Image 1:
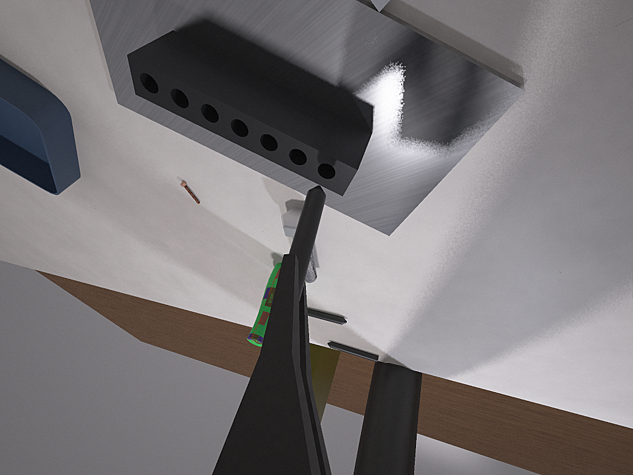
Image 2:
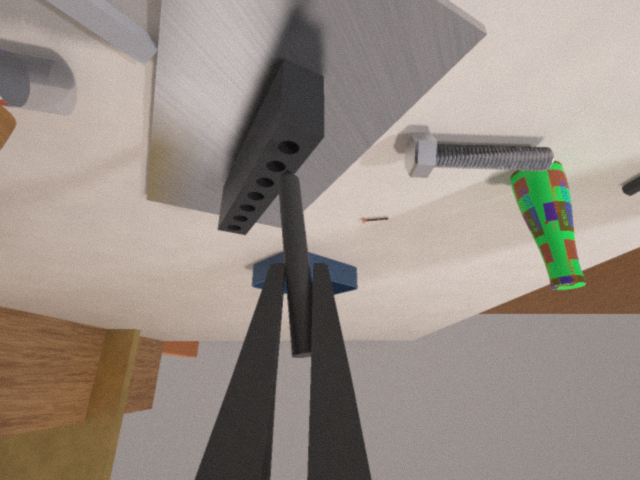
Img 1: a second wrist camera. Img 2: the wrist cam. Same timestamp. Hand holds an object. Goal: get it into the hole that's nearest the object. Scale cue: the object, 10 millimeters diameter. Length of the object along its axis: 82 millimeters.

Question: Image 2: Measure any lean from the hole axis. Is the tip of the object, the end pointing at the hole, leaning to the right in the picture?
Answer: No
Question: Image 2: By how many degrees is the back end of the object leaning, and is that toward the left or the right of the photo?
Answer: 6.6°, toward the right.
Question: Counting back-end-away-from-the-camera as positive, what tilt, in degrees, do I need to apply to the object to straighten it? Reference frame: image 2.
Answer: 6.0 degrees
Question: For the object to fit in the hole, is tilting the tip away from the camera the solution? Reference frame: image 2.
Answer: No
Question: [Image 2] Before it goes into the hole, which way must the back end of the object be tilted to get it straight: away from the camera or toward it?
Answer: The back end must be tilted 6.0° away from the camera.
